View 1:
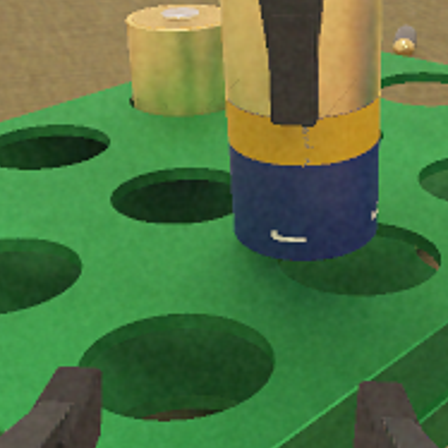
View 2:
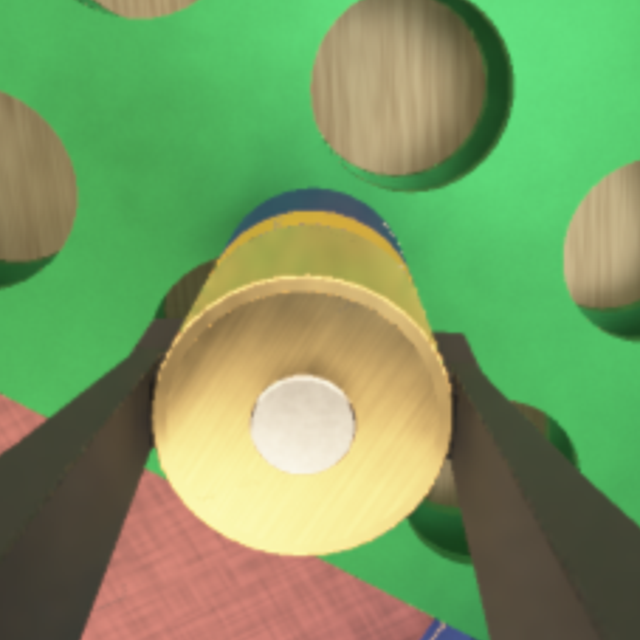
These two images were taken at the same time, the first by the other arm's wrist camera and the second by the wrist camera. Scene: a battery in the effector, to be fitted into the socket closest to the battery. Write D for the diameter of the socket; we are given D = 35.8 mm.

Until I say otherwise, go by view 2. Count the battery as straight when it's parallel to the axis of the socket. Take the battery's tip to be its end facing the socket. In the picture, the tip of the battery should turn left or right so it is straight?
left
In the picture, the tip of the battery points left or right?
right
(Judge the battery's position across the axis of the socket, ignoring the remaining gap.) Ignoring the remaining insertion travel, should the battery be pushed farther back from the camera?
Yes.
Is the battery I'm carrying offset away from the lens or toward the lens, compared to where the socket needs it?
It's offset toward the lens.
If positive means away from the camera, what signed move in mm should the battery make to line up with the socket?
+13.4 mm
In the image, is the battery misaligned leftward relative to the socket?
No
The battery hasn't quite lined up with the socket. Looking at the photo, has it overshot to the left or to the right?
It has overshot to the right.
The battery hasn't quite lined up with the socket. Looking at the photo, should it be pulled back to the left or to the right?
It should be pulled back to the left.
